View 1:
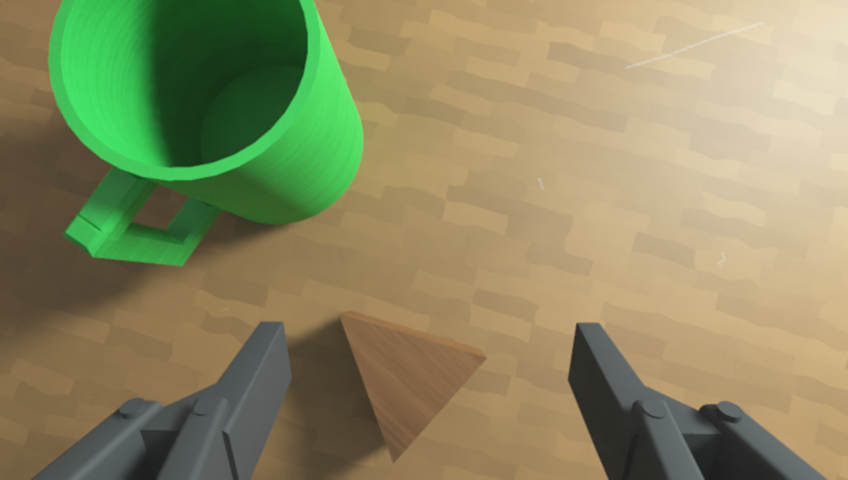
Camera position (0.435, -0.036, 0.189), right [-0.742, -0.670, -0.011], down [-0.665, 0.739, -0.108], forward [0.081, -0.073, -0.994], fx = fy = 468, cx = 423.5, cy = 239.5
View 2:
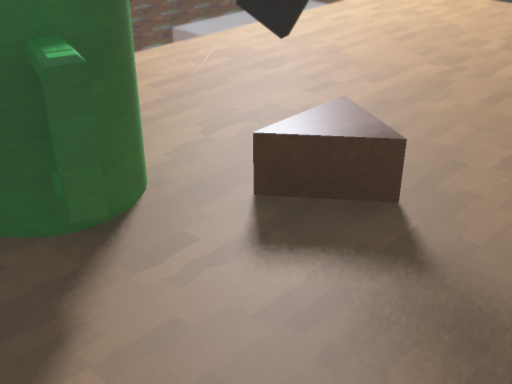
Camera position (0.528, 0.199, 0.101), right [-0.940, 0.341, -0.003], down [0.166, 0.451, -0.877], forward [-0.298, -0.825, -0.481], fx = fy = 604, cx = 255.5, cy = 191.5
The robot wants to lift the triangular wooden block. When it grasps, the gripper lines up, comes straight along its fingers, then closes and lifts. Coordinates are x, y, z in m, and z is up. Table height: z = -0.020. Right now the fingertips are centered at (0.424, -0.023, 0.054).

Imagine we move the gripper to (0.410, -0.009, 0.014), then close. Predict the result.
The fingers miss it, and close on air.
